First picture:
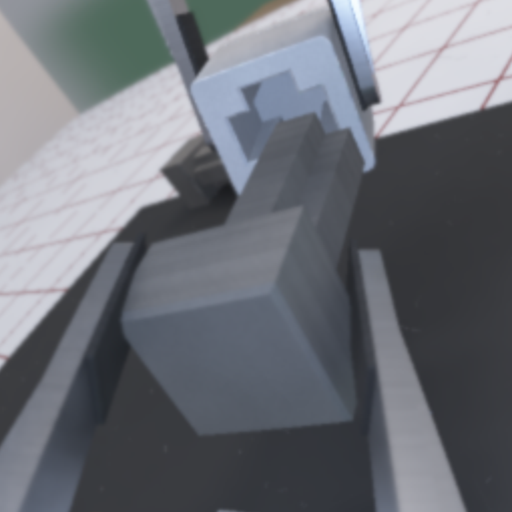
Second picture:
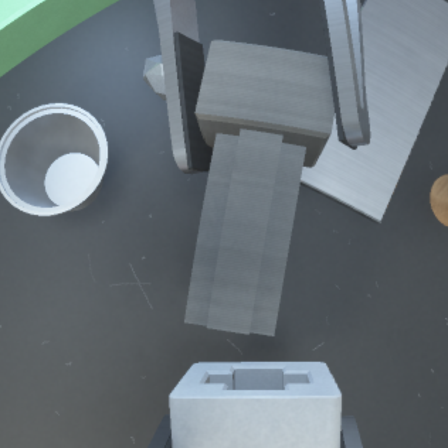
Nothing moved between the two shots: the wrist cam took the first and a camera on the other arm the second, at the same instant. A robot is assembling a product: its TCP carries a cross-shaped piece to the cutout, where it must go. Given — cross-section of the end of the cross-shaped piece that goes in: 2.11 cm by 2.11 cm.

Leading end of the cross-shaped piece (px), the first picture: [314, 156]
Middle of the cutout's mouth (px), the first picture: [283, 126]
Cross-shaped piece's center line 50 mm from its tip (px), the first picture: [256, 304]
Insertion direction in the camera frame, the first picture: [0.09, -0.51, 0.85]
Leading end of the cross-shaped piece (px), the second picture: [229, 327]
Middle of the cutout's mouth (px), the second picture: [257, 376]
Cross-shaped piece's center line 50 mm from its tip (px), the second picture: [264, 129]
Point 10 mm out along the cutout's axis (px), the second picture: [256, 334]
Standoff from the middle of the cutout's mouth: 10.8 mm
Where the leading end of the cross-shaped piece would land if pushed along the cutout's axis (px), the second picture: [230, 371]
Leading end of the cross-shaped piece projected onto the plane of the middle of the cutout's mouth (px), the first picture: [317, 138]
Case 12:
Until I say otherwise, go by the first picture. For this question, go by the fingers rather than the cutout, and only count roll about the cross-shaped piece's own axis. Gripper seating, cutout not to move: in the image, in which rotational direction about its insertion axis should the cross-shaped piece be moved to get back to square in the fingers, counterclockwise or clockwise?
Clockwise
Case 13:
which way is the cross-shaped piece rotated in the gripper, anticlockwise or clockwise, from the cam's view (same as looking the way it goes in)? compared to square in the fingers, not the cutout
anticlockwise
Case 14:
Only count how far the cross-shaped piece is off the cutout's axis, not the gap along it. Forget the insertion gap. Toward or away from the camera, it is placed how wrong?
Too far away from the camera
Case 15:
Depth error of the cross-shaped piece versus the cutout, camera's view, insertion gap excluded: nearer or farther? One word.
farther
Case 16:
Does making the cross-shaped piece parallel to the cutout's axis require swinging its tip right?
No
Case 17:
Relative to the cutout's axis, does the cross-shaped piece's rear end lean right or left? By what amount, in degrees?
Left, 6 degrees
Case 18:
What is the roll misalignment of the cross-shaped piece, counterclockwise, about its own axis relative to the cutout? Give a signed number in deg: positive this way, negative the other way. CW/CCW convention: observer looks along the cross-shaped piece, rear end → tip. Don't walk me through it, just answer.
+2
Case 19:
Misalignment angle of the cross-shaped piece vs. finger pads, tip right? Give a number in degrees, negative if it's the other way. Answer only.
+12
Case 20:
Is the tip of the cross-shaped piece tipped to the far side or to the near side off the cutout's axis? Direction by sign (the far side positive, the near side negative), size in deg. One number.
-8
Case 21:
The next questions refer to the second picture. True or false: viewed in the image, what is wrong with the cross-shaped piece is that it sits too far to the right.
False
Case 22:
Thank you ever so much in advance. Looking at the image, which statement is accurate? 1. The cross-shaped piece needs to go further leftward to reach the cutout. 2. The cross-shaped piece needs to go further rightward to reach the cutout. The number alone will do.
2
